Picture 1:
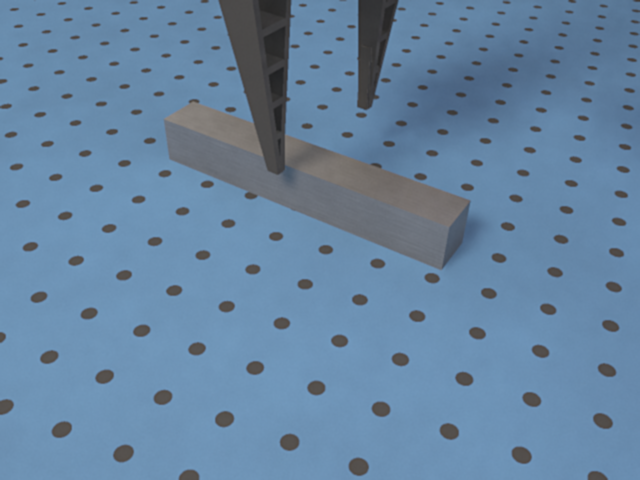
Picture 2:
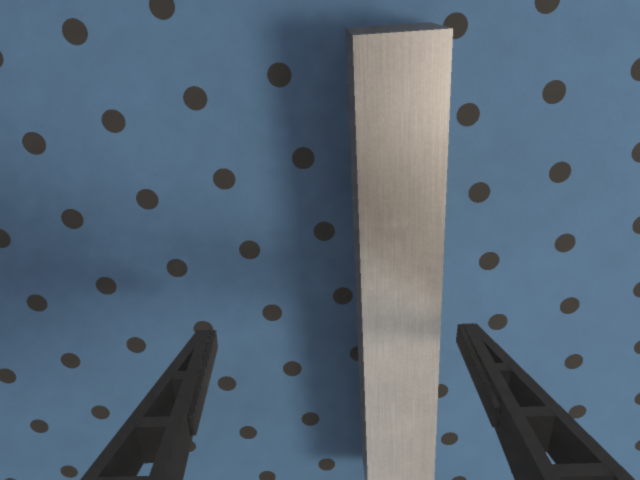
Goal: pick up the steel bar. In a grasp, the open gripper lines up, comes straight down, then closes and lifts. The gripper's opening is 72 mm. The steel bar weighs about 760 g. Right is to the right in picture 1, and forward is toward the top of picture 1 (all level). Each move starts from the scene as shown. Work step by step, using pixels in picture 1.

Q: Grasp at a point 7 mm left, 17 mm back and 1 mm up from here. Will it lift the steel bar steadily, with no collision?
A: Open fingertips: [263, 186] and [350, 123]
Their height above the table: 27 mm
Way in: clear.
Between the pads: nothing. They close 2 mm short of it.
Answer: No.

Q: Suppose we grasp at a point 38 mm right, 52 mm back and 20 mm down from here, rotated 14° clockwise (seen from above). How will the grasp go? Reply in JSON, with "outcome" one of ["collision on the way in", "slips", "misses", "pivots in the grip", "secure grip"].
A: Open fingertips: [347, 264] and [453, 203]
Their height above the table: 7 mm
Way in: clear.
The fingers overlap it by 19 mm from their tips.
Width at the pads: 25 mm
Once gripped, the pads press on it about 15° from head-on.
Weight: about 760 g
Center of mass: [305, 177], 59 mm horizontally from the middle of where it's gripped
That's more twist than the pads can resist.
Answer: {"outcome": "pivots in the grip"}

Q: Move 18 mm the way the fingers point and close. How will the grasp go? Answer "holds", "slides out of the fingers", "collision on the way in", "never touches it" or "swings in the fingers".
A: Open fingertips: [280, 198] and [359, 137]
Their height above the table: 8 mm
Way in: clear.
The fingers overlap it by 17 mm from their tips.
Width at the pads: 23 mm
Once gripped, the pads press on it head-on.
Weight: about 760 g
Center of mass: [305, 177], 3 mm horizontally from the middle of where it's gripped
The pads can hold that.
Answer: holds

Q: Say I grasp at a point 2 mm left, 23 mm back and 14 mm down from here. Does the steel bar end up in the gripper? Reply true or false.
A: Open fingertips: [274, 219] and [358, 152]
Their height above the table: 13 mm
Way in: clear.
The fingers overlap it by 13 mm from their tips.
Width at the pads: 23 mm
Once gripped, the pads press on it head-on.
Weight: about 760 g
Center of mass: [305, 177], 9 mm horizontally from the middle of where it's gripped
The pads can hold that.
Answer: true

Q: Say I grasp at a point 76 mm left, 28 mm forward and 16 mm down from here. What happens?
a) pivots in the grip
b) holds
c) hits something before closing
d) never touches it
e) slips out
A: Open fingertips: [137, 161] and [229, 108]
Their height above the table: 10 mm
Way in: clear.
The fingers overlap it by 15 mm from their tips.
Width at the pads: 23 mm
Once gripped, the pads press on it head-on.
Weight: about 760 g
Center of mass: [305, 177], 81 mm horizontally from the middle of where it's gripped
That's more twist than the pads can resist.
Answer: a
